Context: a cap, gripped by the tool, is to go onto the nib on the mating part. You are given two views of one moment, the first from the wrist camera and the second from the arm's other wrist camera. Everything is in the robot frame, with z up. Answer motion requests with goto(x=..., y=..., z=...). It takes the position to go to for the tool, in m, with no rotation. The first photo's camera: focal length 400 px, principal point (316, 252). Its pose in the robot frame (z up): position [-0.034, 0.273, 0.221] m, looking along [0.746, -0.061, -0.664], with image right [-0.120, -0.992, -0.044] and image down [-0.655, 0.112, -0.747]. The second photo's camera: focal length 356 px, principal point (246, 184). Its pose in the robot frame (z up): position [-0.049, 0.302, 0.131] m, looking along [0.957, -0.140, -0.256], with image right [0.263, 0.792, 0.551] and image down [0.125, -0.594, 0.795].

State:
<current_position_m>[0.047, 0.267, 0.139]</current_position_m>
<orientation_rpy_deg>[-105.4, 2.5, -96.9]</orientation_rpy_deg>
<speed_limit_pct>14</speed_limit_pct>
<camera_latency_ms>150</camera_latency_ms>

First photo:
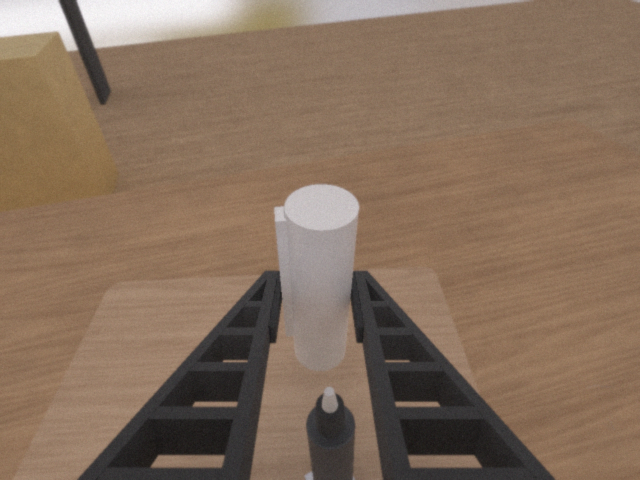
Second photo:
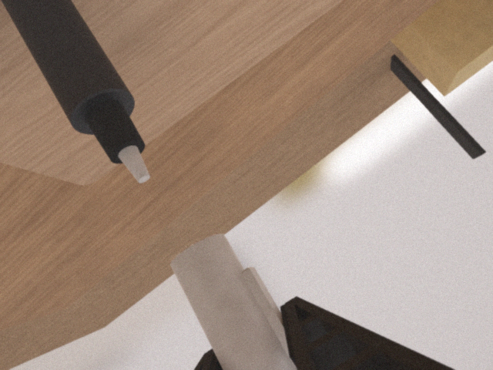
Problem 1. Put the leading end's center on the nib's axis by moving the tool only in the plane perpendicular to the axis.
goto(x=0.046, y=0.265, z=0.139)
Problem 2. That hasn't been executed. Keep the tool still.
goto(x=0.047, y=0.267, z=0.139)
